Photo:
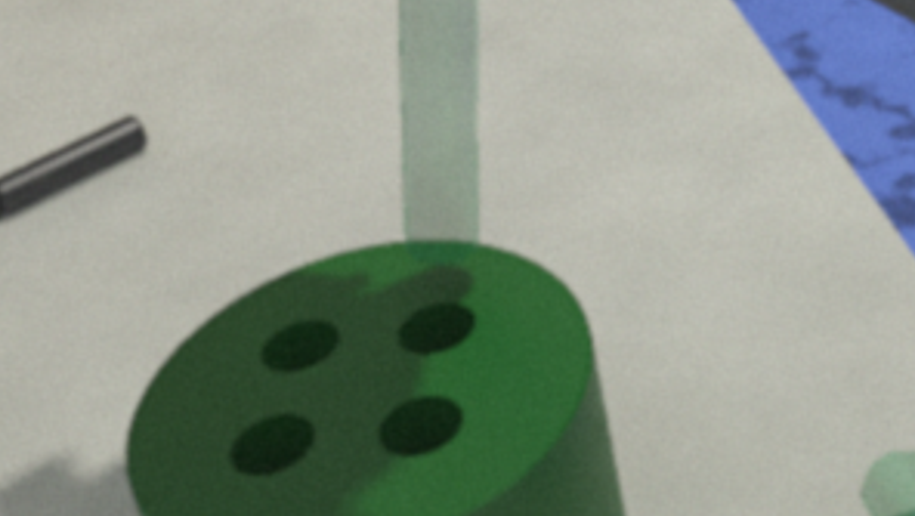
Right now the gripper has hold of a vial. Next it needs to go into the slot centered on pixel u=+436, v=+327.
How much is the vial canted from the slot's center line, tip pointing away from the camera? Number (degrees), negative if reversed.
-1

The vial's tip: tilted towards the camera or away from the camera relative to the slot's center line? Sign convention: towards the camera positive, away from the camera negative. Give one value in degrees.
1

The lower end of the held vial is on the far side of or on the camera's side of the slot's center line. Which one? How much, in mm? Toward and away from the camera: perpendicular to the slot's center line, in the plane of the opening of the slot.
12.6 mm to the far side

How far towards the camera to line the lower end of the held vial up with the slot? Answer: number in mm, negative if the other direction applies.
12.6

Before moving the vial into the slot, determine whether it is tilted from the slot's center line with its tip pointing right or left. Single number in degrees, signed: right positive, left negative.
-10

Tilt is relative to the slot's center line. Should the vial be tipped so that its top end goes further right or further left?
left

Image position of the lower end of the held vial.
[442, 246]

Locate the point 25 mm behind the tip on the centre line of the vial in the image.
[440, 130]

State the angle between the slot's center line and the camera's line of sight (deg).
54

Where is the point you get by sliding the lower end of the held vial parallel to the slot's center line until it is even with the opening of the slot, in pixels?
[450, 282]

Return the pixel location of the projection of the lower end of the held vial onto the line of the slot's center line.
[428, 290]

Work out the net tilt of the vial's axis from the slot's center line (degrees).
10
